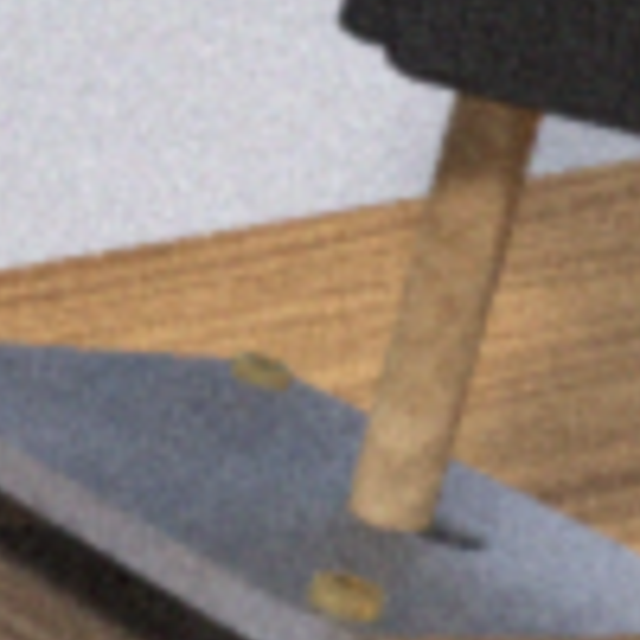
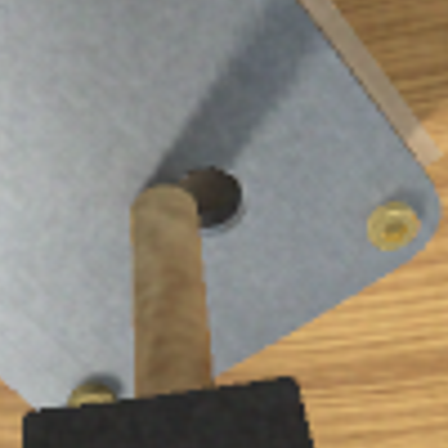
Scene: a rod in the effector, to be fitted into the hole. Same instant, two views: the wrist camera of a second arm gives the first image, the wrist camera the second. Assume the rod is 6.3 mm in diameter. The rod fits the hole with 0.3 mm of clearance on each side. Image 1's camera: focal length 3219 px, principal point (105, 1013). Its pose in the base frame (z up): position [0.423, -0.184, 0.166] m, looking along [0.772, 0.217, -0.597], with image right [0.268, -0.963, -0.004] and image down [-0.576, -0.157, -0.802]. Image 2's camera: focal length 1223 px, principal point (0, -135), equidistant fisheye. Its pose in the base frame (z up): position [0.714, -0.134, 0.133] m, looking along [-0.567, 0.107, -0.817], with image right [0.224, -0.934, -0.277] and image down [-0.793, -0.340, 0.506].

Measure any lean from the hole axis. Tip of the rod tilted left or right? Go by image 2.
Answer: Right

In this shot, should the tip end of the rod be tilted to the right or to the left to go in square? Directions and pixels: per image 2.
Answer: It should be tilted to the left.

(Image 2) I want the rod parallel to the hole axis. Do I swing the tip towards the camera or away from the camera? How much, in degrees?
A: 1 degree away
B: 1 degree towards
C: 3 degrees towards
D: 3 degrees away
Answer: D

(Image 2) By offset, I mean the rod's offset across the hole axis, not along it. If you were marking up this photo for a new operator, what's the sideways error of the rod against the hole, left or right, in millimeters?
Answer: Left, 4.1 mm

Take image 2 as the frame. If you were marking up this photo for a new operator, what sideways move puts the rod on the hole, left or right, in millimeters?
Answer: Right, 4.1 mm

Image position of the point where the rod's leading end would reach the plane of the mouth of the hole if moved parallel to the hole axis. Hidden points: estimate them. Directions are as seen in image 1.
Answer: (387, 519)

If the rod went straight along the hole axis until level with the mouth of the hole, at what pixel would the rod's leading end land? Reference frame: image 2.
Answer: (163, 209)

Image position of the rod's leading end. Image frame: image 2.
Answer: (163, 212)

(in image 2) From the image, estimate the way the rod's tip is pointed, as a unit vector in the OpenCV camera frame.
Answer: [0.07, -0.39, 0.92]

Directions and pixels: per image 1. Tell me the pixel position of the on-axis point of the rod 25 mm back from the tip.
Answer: (480, 174)

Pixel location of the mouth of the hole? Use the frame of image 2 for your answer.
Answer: (206, 202)

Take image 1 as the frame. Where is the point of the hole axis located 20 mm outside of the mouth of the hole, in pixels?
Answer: (523, 262)

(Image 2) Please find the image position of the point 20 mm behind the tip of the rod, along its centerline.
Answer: (173, 366)

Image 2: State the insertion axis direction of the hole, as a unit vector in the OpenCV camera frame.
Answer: [0.02, -0.33, 0.94]

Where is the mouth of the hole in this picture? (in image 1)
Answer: (439, 530)

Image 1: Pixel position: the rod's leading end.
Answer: (389, 514)

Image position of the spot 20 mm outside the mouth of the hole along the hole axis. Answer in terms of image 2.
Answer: (236, 344)
